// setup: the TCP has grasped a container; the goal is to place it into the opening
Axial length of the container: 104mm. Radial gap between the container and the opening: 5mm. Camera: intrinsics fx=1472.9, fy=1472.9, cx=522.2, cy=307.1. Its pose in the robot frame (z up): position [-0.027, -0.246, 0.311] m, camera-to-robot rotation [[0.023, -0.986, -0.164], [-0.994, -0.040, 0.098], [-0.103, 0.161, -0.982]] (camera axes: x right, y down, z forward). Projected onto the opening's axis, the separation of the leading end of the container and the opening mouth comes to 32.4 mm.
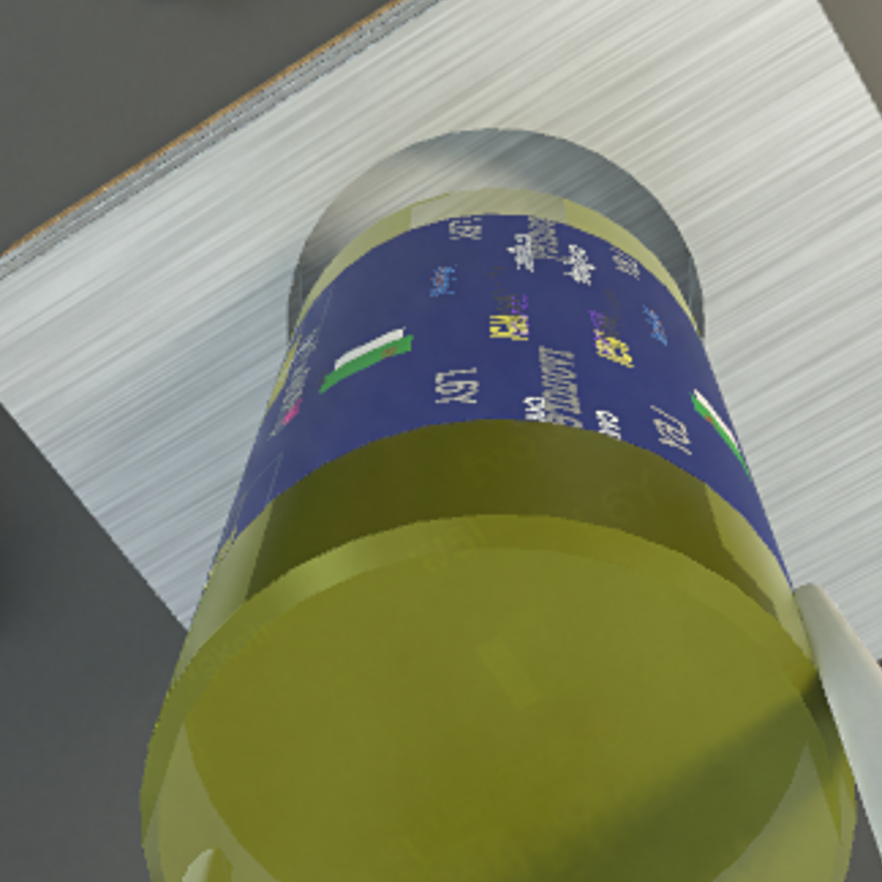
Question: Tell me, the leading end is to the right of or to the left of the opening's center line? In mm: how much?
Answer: 0 mm
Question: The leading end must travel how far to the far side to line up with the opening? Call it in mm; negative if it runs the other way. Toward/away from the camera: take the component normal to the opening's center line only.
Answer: 4
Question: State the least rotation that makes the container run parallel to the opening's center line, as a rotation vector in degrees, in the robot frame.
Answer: [0, 0, 0]
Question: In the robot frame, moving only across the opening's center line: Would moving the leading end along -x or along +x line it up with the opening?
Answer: -x
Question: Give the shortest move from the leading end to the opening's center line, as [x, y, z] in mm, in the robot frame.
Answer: [-4.1, 0.1, -0.8]
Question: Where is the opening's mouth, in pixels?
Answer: (496,333)
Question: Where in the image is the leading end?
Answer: (495,383)
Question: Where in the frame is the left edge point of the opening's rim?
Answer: (286,331)
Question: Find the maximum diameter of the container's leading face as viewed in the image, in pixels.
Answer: 386
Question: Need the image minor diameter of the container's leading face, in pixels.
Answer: 354
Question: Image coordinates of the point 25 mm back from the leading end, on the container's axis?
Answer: (496,454)
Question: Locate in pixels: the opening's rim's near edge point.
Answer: (498,128)
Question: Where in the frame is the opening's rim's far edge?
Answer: (494,519)
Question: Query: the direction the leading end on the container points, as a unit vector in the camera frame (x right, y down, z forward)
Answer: [-0.02, -0.34, 0.94]
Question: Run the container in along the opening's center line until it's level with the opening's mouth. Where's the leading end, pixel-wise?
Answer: (496,310)
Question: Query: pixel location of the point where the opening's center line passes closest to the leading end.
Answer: (495,408)
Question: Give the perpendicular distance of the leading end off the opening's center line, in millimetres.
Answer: 4
